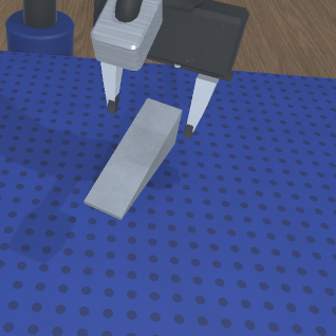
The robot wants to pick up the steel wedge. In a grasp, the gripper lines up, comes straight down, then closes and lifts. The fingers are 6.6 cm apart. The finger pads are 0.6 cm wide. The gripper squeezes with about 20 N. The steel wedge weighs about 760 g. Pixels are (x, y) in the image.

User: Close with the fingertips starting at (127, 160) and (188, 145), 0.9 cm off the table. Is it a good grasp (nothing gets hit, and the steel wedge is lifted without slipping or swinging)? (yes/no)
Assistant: no
